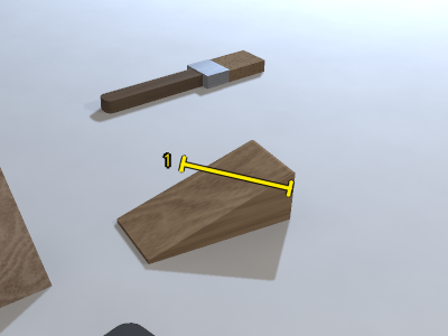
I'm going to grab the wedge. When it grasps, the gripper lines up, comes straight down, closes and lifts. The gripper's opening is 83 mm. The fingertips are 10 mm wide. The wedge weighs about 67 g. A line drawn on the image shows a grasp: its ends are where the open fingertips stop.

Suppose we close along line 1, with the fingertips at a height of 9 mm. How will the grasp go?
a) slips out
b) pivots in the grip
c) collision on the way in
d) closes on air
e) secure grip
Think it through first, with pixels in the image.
Open fingertips: (182, 163) and (289, 188)
Way in: clear.
The fingers overlap it by 28 mm from their tips.
They meet a corner or a slope.
That's too steep for friction to hold.
Answer: a
